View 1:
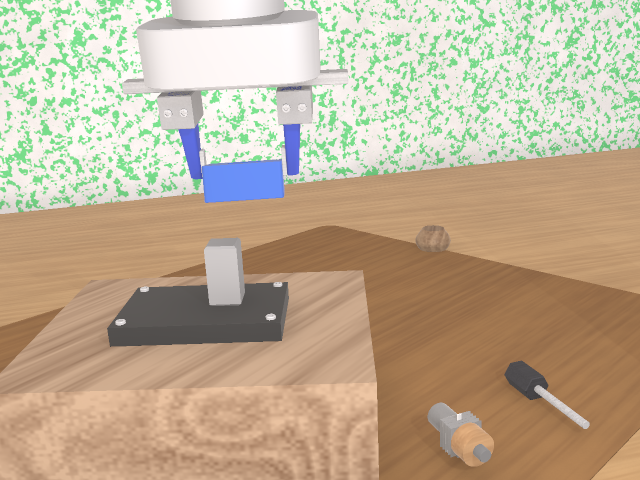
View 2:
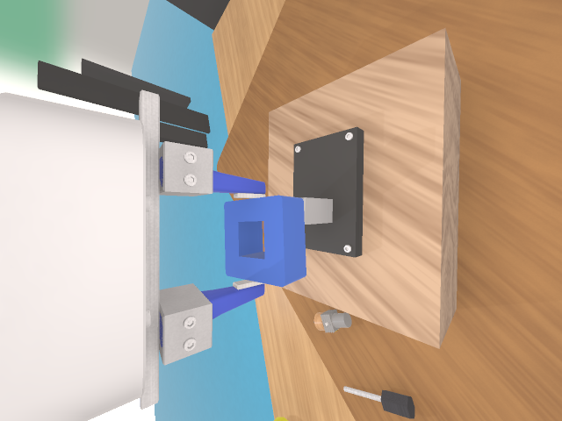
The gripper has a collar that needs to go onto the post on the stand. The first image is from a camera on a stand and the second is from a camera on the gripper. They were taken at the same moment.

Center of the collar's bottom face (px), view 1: (246, 197)
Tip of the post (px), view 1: (222, 242)
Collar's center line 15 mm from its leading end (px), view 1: (244, 169)
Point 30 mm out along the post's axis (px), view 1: (217, 188)
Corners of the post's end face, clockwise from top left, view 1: (211, 238), (237, 237), (234, 245), (206, 246)
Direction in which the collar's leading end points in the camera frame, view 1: [0.06, 0.99, 0.16]
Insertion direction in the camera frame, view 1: [0.05, 0.95, 0.30]
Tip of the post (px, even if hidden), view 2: (294, 210)
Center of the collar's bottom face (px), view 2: (274, 236)
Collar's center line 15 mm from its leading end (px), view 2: (255, 238)
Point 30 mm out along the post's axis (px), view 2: (258, 211)
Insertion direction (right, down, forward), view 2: [0.72, 0.00, 0.70]
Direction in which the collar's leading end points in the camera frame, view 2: [0.61, 0.02, 0.80]
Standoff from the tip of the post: 23 mm
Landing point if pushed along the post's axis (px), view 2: (300, 233)
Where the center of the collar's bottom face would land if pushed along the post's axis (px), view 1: (250, 237)

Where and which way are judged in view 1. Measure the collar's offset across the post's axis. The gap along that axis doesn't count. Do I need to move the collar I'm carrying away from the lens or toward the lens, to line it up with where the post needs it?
I need to move it toward the lens.

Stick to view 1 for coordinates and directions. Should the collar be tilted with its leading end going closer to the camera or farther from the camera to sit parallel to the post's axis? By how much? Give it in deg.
Farther, 8 degrees

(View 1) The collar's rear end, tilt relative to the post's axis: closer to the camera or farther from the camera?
Farther

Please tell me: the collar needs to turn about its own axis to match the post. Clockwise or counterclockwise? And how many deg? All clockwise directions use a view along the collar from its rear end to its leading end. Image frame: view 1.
Clockwise, 4 degrees

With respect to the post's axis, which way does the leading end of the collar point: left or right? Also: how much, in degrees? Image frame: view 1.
0 degrees

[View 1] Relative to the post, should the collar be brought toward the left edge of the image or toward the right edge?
It should be brought toward the left edge.

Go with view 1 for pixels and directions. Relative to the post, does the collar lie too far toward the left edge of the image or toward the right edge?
It lies too far toward the right edge.

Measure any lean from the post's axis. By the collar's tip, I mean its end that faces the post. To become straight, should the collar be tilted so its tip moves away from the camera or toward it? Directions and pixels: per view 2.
It should be tilted so its tip moves toward the camera.
